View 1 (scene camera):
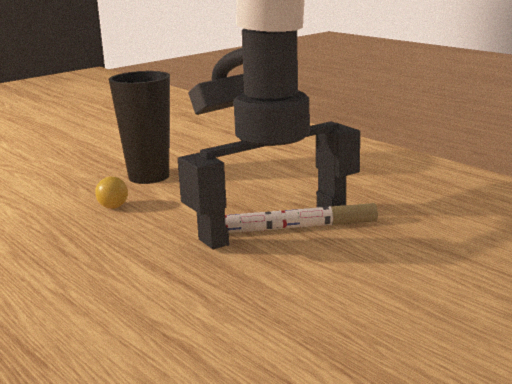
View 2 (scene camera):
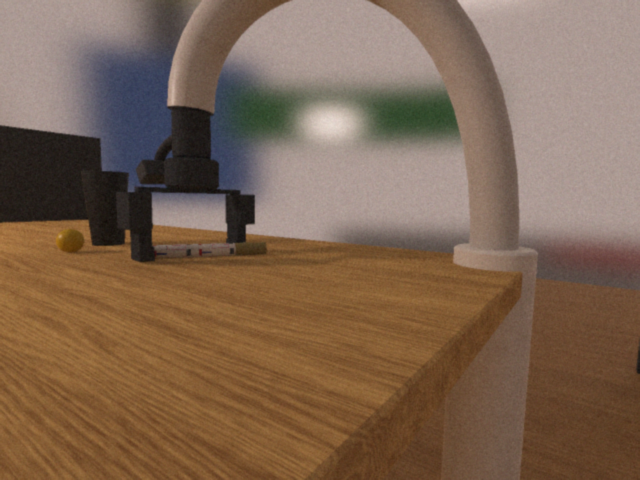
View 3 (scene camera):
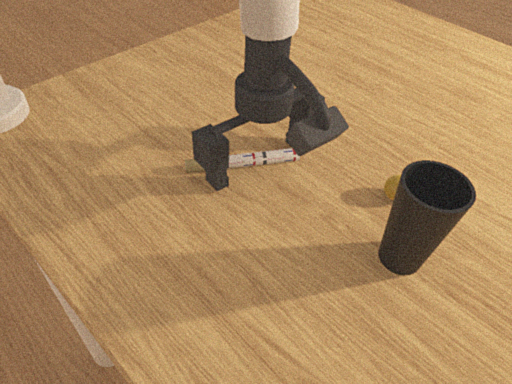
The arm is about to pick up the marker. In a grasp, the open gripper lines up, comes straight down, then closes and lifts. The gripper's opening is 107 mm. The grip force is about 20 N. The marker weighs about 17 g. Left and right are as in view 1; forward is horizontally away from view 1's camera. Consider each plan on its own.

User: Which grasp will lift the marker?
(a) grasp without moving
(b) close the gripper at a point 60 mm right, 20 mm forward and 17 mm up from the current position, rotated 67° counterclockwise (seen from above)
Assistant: (a)

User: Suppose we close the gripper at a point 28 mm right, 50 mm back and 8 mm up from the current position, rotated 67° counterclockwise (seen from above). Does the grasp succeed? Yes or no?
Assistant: No

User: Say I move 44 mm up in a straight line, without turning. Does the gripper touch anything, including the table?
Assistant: No.

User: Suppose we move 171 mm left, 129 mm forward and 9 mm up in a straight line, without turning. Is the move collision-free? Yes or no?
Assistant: No

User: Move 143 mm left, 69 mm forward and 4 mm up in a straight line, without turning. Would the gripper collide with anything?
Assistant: Yes

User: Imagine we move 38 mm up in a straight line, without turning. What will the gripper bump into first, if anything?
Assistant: Nothing

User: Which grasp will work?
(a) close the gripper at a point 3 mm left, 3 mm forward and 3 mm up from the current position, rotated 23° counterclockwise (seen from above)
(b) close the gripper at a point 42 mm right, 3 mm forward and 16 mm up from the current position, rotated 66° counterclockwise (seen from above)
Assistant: (a)

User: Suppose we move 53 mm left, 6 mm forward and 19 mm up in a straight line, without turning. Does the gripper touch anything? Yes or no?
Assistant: No

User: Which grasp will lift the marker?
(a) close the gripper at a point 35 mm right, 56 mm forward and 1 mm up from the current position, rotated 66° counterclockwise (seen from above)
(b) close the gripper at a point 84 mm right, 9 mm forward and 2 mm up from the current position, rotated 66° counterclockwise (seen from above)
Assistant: (b)

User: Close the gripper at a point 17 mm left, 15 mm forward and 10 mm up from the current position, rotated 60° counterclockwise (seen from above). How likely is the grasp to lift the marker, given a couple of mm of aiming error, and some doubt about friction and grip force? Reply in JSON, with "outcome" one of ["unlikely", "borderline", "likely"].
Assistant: {"outcome": "borderline"}

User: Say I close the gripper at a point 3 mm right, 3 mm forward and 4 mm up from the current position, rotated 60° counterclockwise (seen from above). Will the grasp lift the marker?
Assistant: Yes.

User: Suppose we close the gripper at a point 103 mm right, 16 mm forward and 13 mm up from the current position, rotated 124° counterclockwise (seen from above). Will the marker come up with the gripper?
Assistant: No

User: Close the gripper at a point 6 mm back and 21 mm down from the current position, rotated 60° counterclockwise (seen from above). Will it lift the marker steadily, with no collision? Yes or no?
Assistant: No
